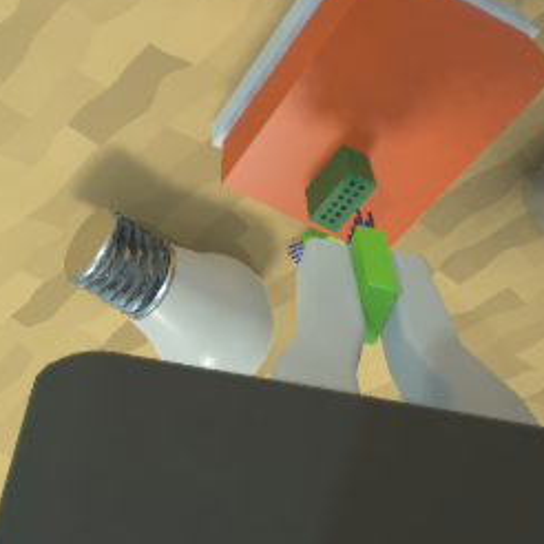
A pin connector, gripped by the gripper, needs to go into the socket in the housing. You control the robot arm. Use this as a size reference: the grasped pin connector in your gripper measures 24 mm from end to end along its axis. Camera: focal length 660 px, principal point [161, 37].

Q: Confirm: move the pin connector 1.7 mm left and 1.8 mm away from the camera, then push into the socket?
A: No. Swing the pin connector's rear end 3° away from the camera, pivoting on its tip. Turn it 19° clockwise, as seen from its rear end. Then make that move, and guide it straight in.

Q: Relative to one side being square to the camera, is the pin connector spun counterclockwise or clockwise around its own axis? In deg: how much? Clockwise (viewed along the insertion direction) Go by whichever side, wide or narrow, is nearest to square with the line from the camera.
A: clockwise, 23°

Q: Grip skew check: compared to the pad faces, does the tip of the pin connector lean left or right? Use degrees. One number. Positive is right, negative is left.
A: 3

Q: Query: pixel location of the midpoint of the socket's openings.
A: [342, 203]

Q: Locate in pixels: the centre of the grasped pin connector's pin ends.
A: [356, 232]

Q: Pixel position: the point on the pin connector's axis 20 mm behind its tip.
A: [368, 299]

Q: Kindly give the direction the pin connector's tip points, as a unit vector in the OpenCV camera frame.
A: [0.14, -0.43, 0.89]

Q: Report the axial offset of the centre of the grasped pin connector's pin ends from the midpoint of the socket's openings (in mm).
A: 12.6 mm

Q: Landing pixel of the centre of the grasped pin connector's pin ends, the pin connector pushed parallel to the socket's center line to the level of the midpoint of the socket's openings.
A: [348, 196]
